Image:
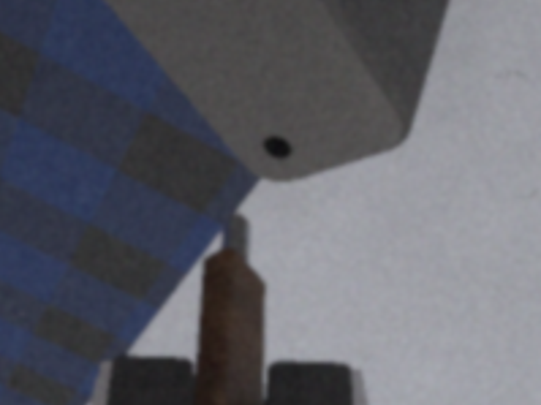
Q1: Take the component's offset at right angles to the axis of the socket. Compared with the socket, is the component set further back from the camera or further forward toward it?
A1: Further forward
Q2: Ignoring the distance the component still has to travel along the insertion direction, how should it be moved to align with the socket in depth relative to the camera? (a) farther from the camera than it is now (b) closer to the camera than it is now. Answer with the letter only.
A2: a
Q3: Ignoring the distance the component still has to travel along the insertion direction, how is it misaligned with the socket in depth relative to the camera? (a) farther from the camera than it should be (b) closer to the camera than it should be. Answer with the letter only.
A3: b
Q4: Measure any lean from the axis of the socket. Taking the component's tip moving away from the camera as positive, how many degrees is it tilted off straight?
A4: 14°
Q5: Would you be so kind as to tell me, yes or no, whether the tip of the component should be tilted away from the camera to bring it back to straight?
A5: No
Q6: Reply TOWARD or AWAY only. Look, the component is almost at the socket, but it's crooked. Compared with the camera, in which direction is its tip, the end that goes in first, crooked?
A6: AWAY
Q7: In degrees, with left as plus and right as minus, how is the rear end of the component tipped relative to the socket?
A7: -12°
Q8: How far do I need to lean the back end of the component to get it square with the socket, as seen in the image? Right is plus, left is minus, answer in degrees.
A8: -12°
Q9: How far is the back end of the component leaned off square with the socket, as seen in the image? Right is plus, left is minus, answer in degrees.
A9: 12°
